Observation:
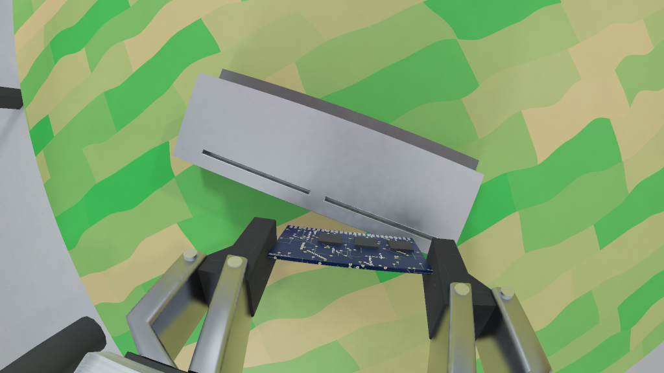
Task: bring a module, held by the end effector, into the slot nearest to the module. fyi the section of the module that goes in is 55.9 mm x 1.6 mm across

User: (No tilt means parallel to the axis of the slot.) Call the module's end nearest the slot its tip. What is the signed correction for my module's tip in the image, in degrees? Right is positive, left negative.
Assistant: 2.6°
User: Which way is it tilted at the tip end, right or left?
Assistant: left
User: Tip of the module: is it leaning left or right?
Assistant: Left.
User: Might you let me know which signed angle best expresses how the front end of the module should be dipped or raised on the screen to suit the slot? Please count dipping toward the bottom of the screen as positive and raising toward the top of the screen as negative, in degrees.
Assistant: +1.7°
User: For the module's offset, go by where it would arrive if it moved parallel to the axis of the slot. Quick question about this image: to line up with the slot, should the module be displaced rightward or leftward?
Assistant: It should be displaced rightward.
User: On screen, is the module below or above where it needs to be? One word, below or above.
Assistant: below
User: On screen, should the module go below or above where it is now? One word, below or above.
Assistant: above
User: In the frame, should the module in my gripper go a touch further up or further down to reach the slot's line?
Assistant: up
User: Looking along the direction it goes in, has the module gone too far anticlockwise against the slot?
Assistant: Yes
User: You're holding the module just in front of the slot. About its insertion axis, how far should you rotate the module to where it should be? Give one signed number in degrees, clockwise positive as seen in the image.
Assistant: +14.4°
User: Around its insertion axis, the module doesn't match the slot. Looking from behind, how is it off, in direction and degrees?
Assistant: Counter-clockwise by 14.4°
